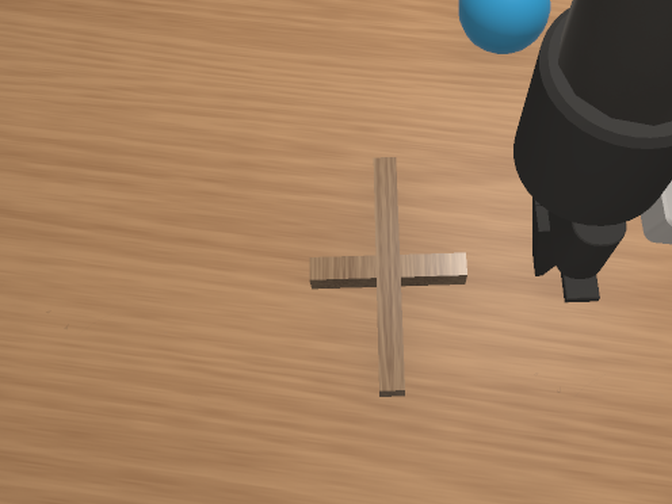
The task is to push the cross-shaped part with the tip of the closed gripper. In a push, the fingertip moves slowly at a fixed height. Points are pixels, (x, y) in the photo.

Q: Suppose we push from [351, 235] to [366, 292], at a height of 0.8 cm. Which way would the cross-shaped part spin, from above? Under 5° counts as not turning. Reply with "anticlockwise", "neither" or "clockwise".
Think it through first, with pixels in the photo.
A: In the photo, it goes mostly down.
The center of mass is at [388, 271].
The push's line passes left of the center of mass.
Pushing down, left of the center of mass, turns it counterclockwise.
Answer: anticlockwise
